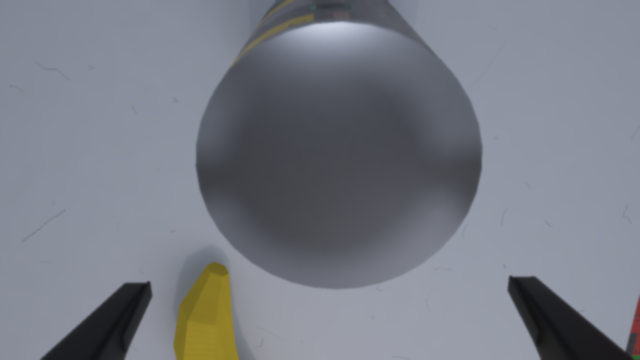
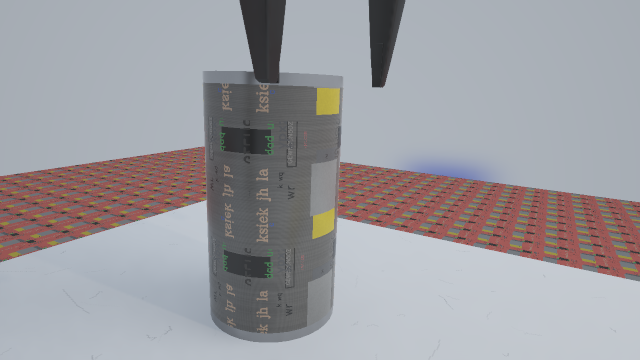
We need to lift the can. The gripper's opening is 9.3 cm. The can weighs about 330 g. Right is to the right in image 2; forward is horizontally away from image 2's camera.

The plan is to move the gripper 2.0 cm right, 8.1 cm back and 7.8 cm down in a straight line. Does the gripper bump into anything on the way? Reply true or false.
false
